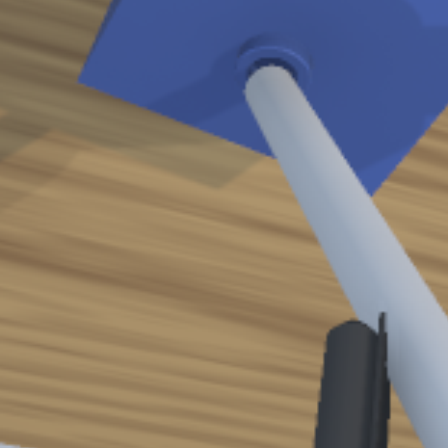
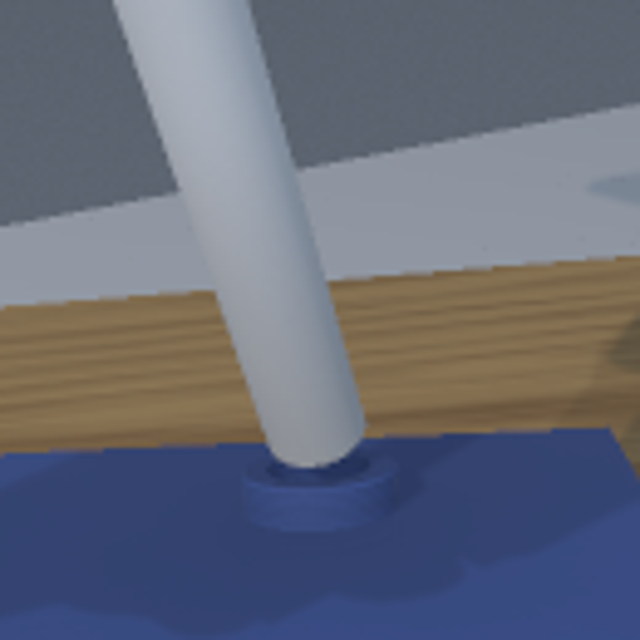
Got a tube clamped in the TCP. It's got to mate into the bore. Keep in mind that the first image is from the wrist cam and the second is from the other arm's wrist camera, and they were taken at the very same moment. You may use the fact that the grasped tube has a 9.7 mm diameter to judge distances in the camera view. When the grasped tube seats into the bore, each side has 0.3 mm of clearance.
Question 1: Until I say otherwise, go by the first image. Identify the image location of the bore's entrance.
(272, 76)

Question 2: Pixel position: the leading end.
(269, 89)

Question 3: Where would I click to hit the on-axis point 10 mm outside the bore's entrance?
(264, 113)

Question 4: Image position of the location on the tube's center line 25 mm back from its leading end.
(300, 142)

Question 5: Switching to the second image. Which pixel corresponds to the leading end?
(316, 430)

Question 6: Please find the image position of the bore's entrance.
(318, 466)

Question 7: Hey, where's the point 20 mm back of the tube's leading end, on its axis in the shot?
(266, 272)

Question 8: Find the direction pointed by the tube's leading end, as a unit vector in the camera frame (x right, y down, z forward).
[0.11, 0.67, 0.73]

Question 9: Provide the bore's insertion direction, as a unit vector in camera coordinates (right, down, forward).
[0.02, 0.96, 0.30]

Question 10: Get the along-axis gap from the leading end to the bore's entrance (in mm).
3.7

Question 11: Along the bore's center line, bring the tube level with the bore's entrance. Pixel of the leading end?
(319, 466)

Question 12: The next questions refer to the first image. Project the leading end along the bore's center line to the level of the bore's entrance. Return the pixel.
(272, 75)

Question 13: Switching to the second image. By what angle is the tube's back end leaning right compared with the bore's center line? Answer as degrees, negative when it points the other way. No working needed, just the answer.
-10

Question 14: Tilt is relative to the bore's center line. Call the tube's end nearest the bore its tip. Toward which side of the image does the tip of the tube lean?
Right

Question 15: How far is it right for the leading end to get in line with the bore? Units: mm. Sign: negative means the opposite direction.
0.0

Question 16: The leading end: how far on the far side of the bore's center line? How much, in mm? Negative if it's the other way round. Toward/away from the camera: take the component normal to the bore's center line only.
0.0

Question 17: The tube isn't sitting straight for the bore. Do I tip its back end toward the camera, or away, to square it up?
Away

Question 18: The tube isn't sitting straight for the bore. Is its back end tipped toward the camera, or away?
Toward
